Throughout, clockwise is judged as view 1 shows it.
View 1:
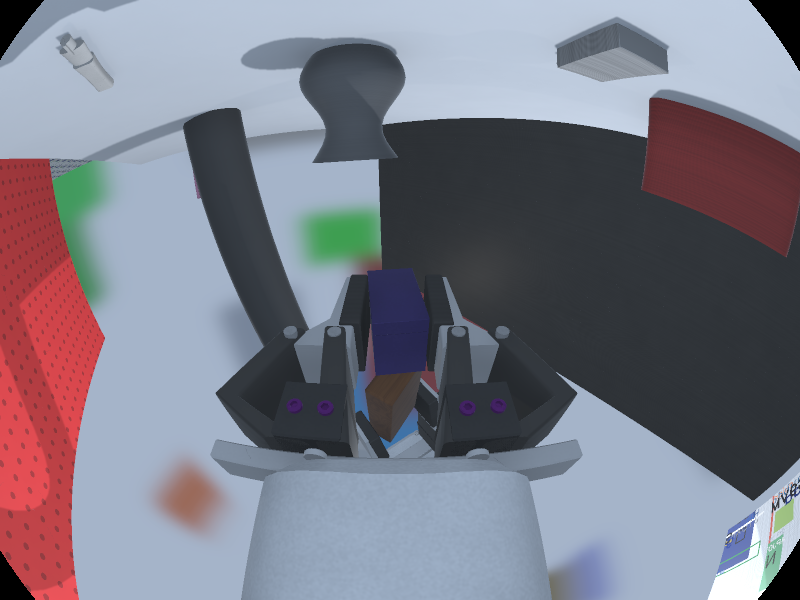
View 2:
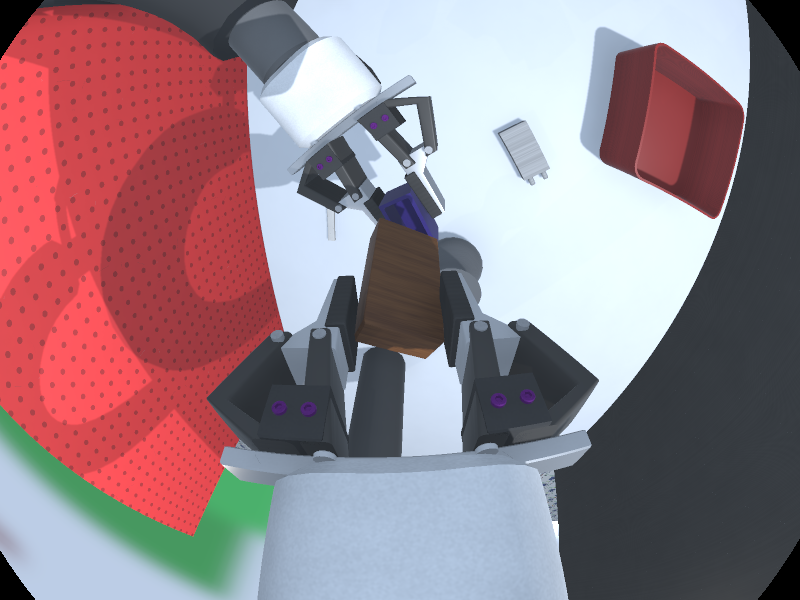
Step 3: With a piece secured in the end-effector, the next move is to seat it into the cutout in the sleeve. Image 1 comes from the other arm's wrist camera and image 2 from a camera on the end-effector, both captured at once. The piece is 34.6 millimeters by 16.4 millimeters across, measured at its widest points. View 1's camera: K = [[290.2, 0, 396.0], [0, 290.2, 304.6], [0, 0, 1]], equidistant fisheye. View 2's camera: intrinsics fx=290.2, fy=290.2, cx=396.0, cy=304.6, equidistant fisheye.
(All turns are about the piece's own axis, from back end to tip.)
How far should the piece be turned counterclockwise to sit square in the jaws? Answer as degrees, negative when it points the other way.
-25
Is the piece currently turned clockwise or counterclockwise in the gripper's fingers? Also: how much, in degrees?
counterclockwise, 25 degrees
